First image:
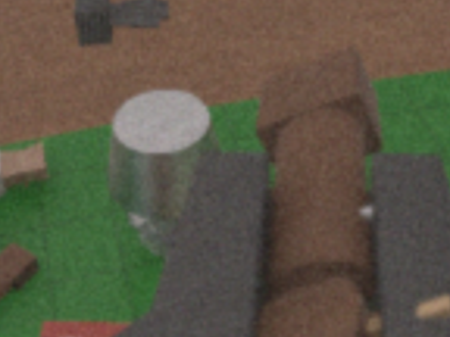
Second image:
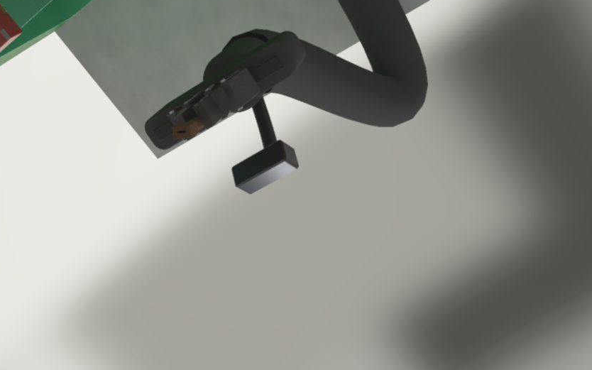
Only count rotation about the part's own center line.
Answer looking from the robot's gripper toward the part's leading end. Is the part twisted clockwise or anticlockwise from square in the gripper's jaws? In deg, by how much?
23° anticlockwise

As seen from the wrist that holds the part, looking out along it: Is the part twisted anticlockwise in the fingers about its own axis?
Yes
